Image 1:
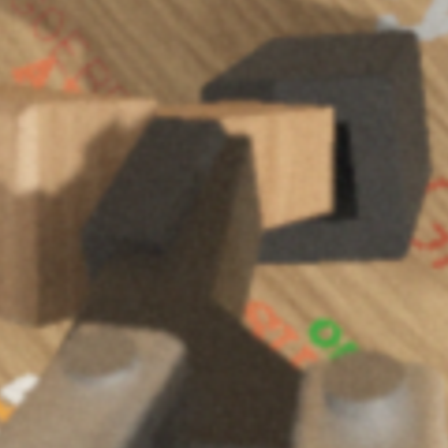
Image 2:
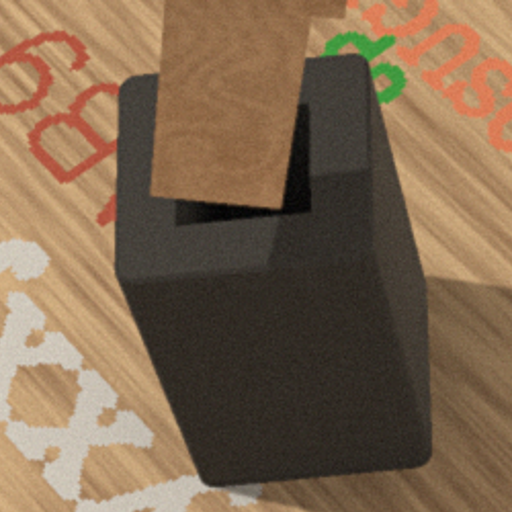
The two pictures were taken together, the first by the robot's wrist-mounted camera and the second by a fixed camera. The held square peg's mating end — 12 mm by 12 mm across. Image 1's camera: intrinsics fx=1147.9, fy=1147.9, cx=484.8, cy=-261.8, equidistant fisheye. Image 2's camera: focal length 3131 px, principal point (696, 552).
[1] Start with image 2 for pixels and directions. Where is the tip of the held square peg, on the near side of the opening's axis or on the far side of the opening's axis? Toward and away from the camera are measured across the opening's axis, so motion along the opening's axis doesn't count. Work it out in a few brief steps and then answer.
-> Image 2: tip at (219, 144), opening at (243, 164)
Image 1: tip at (284, 155), opening at (303, 173)
Let g be the gap along the axis, d the offset away from image 2's camera, and s the offset to the right in image 2
s ≈ -1.5 mm
In image 2 it looks 2.4 mm out along the axis: 0.62 g + 0.79 d = 2.4
In image 1 it looks -3.0 mm across the axis (right is positive): 0.81 d - 0.58 s = -3.0
Solving: g = 10.0 mm, d = -4.8 mm
Answer: near side

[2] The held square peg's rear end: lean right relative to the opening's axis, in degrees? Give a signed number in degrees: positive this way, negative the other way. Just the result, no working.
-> 11

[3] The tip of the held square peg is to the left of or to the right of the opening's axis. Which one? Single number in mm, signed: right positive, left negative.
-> -1.5

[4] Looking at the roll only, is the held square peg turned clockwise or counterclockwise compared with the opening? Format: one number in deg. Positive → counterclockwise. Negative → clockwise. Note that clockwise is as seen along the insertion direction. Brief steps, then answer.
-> Across its tip, its midline runs from (154, 137) to (284, 150)
Matched to the opening, that would run from (154, 142) to (284, 146)
So it's rolled about 4° clockwise
Answer: -4

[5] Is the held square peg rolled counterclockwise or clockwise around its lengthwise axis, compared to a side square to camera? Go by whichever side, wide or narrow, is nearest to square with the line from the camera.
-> counterclockwise

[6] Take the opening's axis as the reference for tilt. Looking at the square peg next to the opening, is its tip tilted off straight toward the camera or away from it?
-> Its tip is tilted off away from the camera.

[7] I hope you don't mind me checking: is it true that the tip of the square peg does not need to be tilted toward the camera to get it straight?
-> No
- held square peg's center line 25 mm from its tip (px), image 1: (170, 173)
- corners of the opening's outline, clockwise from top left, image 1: (246, 125), (349, 121), (359, 220), (258, 223)
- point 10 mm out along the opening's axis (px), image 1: (287, 195)
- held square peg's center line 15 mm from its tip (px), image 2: (228, 67)
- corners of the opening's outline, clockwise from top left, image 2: (176, 116), (309, 103), (311, 212), (175, 226)
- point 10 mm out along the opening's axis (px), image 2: (222, 101)
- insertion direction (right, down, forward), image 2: [0.07, 0.48, 0.87]
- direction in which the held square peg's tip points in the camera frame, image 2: [-0.19, 0.33, 0.92]
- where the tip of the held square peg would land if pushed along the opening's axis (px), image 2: (240, 206)
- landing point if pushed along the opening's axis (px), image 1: (300, 136)

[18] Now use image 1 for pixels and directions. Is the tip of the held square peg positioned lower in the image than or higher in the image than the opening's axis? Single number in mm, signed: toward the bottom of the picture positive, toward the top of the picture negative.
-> -5.0

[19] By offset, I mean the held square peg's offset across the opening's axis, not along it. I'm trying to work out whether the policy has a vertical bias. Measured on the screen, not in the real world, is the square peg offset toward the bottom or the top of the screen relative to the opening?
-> Top
